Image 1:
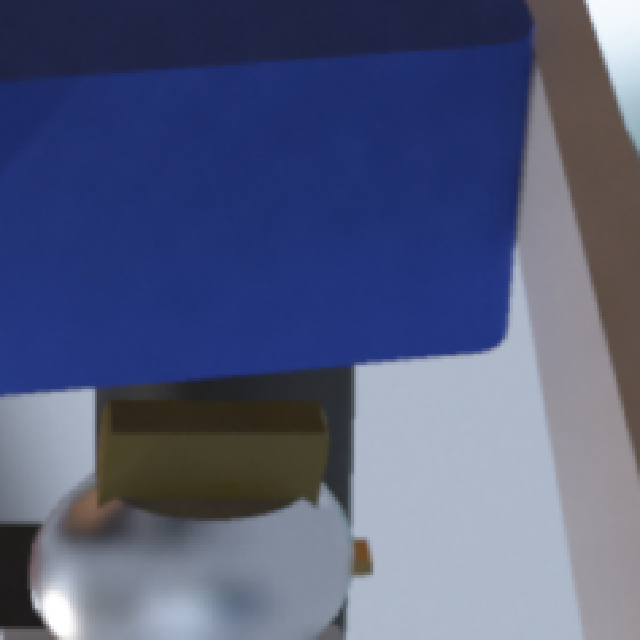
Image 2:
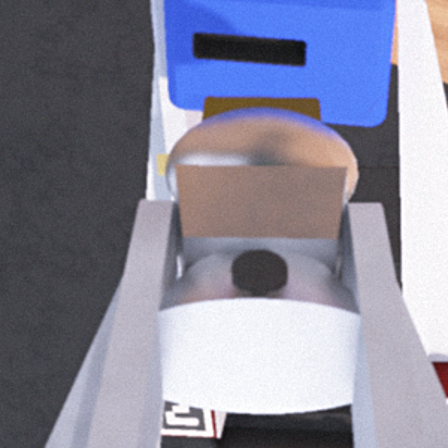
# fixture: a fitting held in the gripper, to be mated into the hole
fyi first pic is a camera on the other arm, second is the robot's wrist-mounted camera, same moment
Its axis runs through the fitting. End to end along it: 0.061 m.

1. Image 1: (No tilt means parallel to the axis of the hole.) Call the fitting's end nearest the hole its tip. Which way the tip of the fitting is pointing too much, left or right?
It points too much to the right.

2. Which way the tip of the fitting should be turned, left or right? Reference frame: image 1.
It should be turned to the left.

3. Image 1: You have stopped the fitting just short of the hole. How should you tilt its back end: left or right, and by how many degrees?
Right, 7°

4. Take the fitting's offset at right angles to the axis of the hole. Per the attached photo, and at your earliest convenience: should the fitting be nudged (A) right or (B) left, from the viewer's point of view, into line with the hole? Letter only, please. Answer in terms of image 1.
A

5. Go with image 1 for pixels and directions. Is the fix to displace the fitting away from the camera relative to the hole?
Yes

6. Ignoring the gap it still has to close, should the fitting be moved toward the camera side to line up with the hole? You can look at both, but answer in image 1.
No

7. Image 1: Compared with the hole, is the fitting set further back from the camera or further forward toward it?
Further forward

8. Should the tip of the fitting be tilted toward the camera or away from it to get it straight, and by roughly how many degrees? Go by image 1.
Toward the camera, 2°

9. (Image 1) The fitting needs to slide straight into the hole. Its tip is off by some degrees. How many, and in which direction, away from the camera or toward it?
2 degrees, away from the camera.
